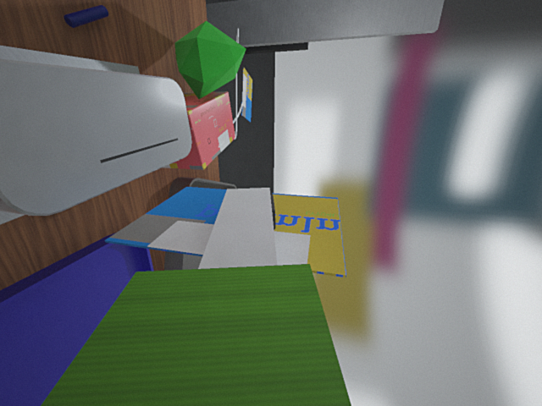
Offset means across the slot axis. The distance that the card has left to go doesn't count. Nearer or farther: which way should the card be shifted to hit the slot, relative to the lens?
Farther

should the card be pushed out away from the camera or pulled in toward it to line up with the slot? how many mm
pushed out away from the camera, 10.6 mm

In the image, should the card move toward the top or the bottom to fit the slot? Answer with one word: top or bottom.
top
